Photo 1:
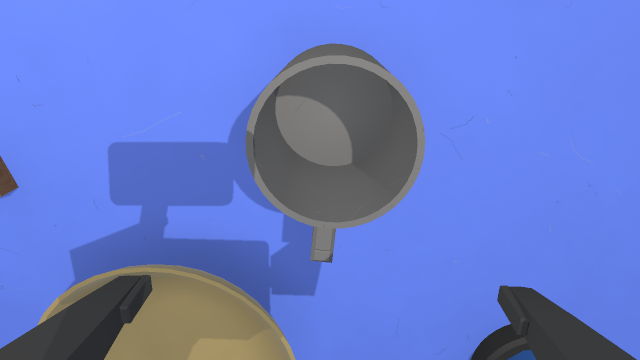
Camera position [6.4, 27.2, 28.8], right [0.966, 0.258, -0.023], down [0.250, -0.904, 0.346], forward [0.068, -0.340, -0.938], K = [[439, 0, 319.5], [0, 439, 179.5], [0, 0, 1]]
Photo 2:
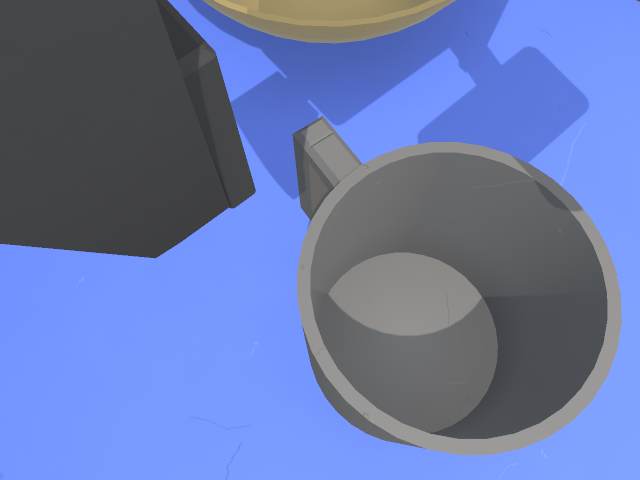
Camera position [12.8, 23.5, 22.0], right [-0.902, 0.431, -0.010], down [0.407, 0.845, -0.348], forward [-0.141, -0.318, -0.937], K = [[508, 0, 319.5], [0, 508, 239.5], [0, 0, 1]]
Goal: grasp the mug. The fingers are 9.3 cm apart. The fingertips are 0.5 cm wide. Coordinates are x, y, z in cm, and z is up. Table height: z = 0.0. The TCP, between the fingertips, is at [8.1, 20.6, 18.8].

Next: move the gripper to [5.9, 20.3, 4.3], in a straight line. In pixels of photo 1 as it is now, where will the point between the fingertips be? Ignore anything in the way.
[290, 138]

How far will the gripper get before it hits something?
About 9.9 cm

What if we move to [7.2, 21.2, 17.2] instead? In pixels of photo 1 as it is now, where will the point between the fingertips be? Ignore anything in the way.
[302, 232]
